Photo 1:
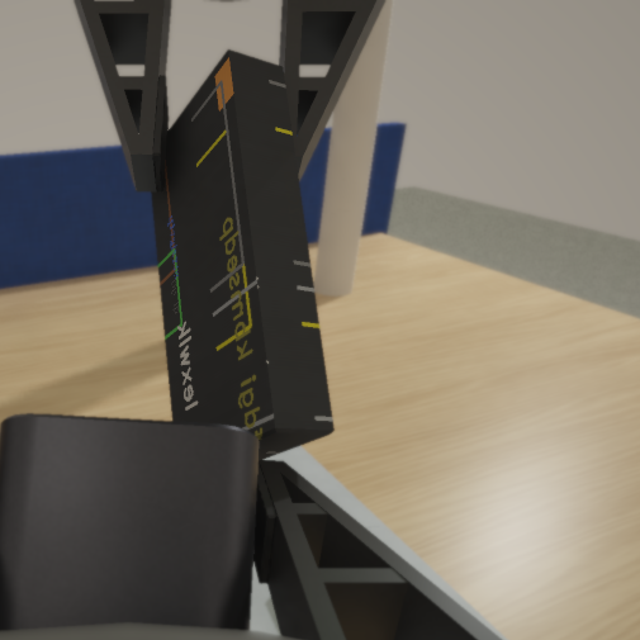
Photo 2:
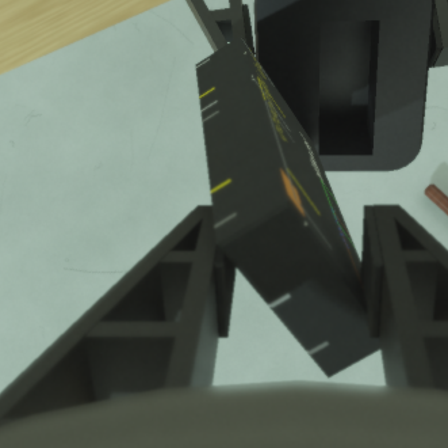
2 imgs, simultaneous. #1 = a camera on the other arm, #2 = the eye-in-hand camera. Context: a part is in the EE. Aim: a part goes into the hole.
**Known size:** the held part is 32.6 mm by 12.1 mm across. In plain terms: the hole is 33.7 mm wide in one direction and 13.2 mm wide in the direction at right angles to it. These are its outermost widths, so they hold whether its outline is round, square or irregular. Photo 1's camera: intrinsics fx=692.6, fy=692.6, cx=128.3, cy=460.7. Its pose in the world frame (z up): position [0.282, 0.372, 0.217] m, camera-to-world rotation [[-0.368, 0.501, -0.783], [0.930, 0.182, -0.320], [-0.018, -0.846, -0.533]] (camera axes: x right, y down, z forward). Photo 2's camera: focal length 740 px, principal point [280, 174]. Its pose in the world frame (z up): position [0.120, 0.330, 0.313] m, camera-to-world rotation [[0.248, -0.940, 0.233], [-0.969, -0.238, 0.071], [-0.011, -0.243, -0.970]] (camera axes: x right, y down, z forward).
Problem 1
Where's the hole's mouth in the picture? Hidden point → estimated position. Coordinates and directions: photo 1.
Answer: [131, 457]
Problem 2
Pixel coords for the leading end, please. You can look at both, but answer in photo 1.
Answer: [248, 455]
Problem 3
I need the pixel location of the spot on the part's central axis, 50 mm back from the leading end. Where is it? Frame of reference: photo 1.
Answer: [220, 209]
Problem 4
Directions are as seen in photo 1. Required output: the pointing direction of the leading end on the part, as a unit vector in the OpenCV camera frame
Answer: [0.08, 0.98, -0.20]
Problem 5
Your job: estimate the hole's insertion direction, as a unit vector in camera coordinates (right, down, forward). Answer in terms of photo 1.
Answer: [-0.08, 0.98, -0.19]
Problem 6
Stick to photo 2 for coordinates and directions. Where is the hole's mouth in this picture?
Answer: [347, 91]
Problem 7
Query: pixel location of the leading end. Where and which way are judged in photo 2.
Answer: [256, 104]
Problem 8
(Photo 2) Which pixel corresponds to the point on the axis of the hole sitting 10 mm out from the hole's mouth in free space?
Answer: [350, 109]
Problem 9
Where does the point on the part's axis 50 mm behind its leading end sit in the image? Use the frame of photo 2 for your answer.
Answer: [289, 220]
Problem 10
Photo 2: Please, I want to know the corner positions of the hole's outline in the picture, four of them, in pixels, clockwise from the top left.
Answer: [320, 21], [379, 20], [372, 155], [318, 155]
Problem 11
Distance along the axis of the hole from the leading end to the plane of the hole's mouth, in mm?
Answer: 2.2 mm
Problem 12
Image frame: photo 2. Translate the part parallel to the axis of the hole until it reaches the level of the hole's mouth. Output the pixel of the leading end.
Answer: [256, 101]
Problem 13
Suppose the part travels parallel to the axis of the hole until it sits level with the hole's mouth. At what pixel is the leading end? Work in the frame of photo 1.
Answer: [248, 466]
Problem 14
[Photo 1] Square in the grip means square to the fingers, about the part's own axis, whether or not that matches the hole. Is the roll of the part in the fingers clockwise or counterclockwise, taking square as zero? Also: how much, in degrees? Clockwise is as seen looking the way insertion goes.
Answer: counterclockwise, 30°
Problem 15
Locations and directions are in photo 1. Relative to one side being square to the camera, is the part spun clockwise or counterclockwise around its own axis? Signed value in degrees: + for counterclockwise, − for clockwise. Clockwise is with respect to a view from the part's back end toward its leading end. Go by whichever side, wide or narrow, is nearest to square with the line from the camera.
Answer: 36
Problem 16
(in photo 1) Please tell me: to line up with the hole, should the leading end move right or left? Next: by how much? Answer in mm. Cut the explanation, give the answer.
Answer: left, 21.3 mm
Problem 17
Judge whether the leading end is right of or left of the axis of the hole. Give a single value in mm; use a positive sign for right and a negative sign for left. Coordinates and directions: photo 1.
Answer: 21.3
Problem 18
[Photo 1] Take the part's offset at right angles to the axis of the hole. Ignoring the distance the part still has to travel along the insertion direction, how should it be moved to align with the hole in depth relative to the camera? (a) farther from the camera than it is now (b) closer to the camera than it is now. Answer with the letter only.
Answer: b
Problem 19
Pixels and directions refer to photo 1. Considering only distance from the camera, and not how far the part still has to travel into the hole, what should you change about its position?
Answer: Move it closer to the camera
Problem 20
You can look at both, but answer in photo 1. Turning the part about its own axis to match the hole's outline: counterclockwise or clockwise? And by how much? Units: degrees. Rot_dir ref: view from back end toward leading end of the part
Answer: clockwise, 30°
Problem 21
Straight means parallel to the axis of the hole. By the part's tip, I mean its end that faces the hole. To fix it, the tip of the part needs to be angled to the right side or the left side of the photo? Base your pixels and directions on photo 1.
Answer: It needs to be angled to the left side.
